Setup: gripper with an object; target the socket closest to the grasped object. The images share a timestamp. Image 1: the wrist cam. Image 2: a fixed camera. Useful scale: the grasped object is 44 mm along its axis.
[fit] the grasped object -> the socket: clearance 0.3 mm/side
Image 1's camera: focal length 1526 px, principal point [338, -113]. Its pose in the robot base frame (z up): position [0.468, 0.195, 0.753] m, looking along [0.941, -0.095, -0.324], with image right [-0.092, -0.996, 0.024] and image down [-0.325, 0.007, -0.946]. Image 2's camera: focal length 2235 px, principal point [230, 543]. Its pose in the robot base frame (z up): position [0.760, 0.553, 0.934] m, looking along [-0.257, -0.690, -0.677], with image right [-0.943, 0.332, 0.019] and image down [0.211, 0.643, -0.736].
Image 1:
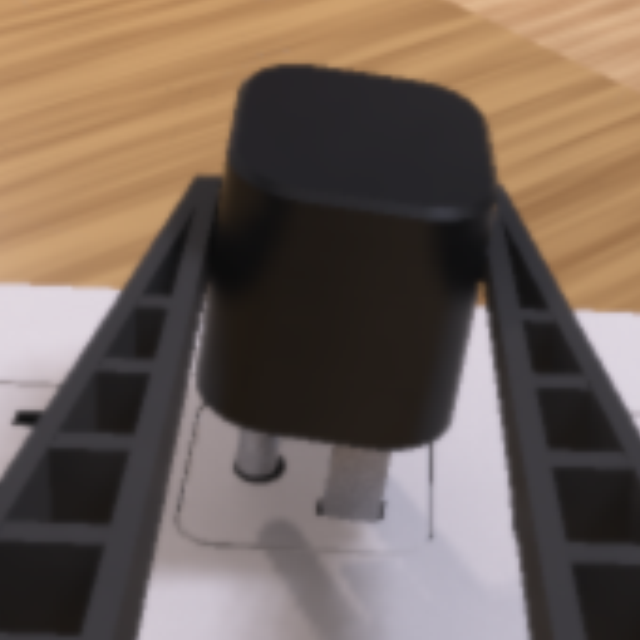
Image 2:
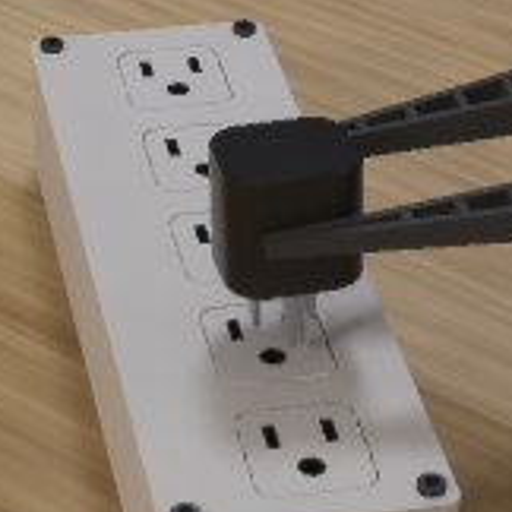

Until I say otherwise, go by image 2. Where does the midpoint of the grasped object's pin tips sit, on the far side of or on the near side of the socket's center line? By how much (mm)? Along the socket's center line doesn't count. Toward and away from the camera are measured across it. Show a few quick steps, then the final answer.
Image 2: tip at [287, 328], socket at [267, 340]
Image 1: tip at [305, 473], socket at [309, 468]
Let g be the gap along the axis, d the offset away from image 2's camera, and s the offset to the right in image 2
s ≈ 4.4 mm
In image 2 it looks 3.0 mm out along the axis: 0.79 g + 0.61 d = 3.0
In image 1 it looks -0.4 mm across the axis (right is positive): 0.96 d - 0.29 s = -0.4
Solving: g = 3.1 mm, d = 0.9 mm
Answer: 0.9 mm to the far side
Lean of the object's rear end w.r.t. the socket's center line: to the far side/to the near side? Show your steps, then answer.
If it were straight, the object would be seen about 53° from end-on
It's seen about 60° from end-on
Its rear end leans 60 - 53 = 7° to the far side, so its tip points to the near side
Answer: Far side
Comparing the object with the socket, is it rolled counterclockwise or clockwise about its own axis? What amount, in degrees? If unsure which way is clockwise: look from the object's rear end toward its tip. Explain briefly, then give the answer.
Across its tip, its midline runs from [256, 332] to [318, 323]
Matched to the socket, that would run from [256, 332] to [318, 324]
So it's rolled about 1° counterclockwise
Answer: 1° counterclockwise
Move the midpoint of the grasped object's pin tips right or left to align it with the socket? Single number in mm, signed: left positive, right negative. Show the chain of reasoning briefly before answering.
Tip at [287, 328], socket at [267, 340]
Gap along the axis ≈ 3.1 mm
Pushed straight in, it lands at [287, 339]
Its miss has a component of 19.8 px right
Scale that way ≈ 4.48 px/mm
Offset = 19.8 / 4.48 = 4.4 mm
Answer: +4.4
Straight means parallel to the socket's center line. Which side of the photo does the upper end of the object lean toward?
The left.
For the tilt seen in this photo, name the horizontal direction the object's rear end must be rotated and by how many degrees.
Right, 3°
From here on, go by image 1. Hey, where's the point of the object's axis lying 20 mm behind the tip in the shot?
[331, 324]
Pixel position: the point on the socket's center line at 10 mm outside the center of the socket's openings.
[310, 397]
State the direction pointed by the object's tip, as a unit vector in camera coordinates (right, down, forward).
[-0.15, 0.94, 0.31]
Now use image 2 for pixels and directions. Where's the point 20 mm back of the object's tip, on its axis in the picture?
[286, 248]
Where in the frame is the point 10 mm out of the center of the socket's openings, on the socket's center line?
[268, 304]
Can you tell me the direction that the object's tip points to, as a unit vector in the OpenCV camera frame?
[0.03, 0.81, 0.59]
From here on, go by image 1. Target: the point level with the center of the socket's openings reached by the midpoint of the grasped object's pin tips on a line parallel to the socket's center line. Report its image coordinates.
[305, 494]
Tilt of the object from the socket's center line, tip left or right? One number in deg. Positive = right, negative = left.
-7
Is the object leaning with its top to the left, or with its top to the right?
Top to the right
